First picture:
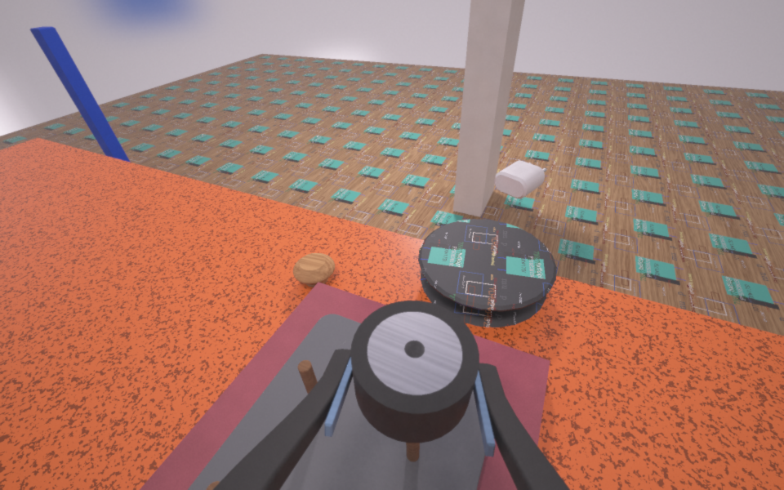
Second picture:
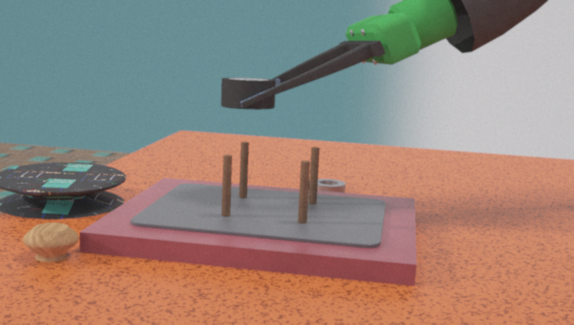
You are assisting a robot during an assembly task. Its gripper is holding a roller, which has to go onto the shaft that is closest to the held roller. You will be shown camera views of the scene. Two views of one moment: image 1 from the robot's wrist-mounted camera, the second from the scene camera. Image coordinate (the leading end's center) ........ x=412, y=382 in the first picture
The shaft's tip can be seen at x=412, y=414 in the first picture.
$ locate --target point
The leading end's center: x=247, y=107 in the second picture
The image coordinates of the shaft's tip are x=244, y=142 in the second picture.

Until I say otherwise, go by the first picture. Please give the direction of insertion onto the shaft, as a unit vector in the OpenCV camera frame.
[0.04, 0.77, 0.64]
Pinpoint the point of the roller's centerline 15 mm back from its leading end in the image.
x=413, y=360
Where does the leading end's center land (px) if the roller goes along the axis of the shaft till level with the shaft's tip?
x=412, y=417
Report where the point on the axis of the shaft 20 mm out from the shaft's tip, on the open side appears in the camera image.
x=412, y=390
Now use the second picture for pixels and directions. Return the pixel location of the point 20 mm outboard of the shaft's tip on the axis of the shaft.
x=245, y=117
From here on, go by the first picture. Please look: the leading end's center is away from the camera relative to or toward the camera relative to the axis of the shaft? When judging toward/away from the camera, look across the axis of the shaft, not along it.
toward
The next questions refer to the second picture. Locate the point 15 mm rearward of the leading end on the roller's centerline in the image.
x=248, y=87
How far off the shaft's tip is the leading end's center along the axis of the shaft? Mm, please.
28.0 mm
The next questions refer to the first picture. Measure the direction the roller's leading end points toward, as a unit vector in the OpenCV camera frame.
[0.00, 0.77, 0.64]
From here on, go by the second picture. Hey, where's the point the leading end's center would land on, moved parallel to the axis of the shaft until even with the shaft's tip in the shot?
x=246, y=142
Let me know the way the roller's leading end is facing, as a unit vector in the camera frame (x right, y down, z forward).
[-0.04, 0.99, 0.15]
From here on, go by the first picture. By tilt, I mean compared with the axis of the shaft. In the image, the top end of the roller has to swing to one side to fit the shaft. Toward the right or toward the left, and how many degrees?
Toward the left, 2°
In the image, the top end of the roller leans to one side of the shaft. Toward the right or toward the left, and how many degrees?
Toward the right, 2°
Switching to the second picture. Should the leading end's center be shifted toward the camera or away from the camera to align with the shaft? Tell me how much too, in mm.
toward, 0.1 mm
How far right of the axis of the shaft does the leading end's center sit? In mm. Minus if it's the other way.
1.4
